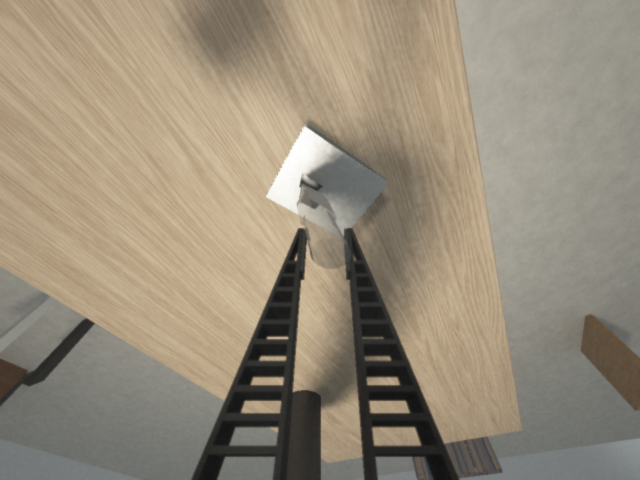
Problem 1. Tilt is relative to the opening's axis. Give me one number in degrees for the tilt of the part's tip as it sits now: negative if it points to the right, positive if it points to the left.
+9°

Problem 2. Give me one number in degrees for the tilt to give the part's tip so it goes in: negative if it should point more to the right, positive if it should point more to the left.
-9°

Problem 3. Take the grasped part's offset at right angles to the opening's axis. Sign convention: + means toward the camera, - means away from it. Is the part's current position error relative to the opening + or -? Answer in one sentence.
The error is -.

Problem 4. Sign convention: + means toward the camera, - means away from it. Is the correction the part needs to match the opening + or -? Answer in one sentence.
The correction is +.

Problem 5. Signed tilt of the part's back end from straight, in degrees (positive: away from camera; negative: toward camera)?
-5°
